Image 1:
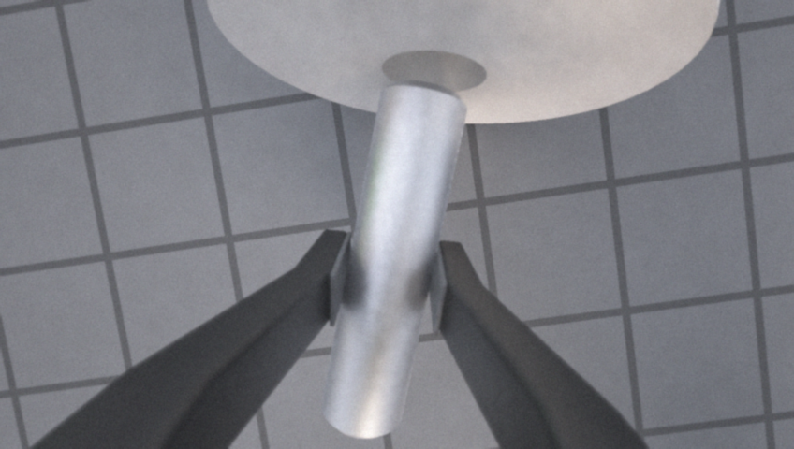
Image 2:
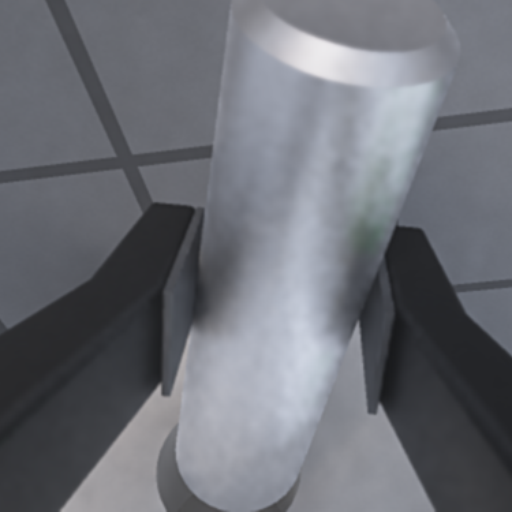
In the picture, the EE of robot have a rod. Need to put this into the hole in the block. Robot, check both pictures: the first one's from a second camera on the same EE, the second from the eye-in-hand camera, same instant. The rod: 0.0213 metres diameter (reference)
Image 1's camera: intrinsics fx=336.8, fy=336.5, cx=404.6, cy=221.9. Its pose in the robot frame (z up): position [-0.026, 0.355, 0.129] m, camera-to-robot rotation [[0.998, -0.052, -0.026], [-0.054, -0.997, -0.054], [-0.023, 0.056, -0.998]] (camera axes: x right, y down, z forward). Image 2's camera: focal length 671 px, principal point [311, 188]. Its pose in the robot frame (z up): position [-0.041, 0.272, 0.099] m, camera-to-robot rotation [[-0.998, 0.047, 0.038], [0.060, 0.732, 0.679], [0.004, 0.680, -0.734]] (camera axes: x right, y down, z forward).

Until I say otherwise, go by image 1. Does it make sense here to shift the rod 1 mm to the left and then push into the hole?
No. That move goes the wrong way. Tilt the rod's back end 6° to the right, pivoting on its tip. Move the rod 1 mm to the right. Then slide it straight in.
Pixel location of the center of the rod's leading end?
[425, 93]
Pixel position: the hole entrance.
[433, 74]
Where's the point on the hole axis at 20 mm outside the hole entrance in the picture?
[425, 157]
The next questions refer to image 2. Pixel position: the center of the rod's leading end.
[238, 453]
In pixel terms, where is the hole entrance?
[229, 465]
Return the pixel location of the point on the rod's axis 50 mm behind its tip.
[288, 254]
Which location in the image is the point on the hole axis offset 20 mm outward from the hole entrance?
[231, 407]
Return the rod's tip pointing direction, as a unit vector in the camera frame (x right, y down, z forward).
[-0.19, 0.74, 0.65]
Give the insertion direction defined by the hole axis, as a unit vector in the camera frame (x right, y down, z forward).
[-0.09, 0.73, 0.68]
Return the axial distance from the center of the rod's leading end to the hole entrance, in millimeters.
5 mm
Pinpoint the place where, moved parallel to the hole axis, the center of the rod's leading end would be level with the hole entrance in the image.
[238, 465]
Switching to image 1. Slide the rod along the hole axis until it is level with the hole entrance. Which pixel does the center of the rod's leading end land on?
[427, 73]
